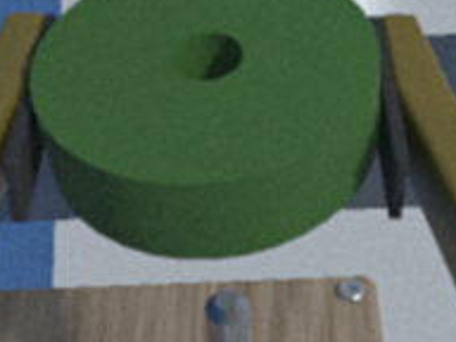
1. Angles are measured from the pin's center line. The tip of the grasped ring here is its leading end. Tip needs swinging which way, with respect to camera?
Toward the camera.
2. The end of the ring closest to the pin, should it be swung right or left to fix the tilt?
It should be swung left.
